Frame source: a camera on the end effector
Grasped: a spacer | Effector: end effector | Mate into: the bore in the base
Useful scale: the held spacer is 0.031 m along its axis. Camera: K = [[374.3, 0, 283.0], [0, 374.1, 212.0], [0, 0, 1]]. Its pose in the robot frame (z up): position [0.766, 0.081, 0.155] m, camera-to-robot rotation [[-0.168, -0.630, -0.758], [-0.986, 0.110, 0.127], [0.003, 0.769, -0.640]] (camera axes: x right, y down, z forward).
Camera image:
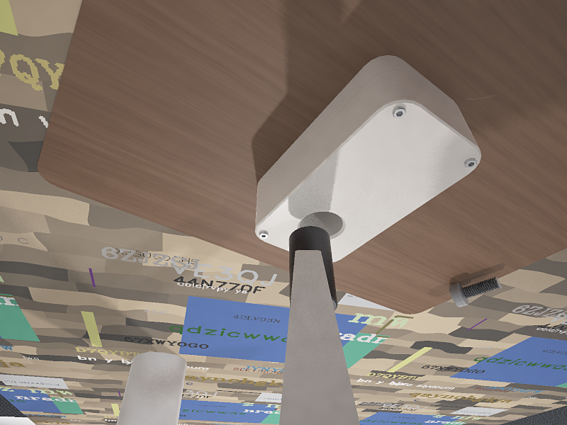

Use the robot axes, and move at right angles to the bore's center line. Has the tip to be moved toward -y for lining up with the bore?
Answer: Yes
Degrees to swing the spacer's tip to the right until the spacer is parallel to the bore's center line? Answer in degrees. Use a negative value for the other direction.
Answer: 0
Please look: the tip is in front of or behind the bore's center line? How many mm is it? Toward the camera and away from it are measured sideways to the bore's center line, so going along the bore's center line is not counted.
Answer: 3.8 mm in front
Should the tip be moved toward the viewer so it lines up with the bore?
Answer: No
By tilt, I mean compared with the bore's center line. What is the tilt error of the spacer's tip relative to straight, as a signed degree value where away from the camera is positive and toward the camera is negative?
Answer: +5°
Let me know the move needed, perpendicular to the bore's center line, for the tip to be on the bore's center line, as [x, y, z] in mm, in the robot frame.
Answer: [-4.1, -5.2, 0.0]
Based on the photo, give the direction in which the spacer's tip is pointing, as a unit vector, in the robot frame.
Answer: [-0.08, 0.01, -1.00]
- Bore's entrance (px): (321, 227)
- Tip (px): (309, 239)
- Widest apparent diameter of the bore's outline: 43 px
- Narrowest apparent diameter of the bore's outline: 26 px
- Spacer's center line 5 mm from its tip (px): (310, 249)
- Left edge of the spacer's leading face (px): (289, 241)
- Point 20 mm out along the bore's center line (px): (324, 266)
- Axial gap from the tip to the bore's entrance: 9.1 mm
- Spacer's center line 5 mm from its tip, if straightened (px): (309, 250)
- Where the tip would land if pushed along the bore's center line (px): (308, 222)
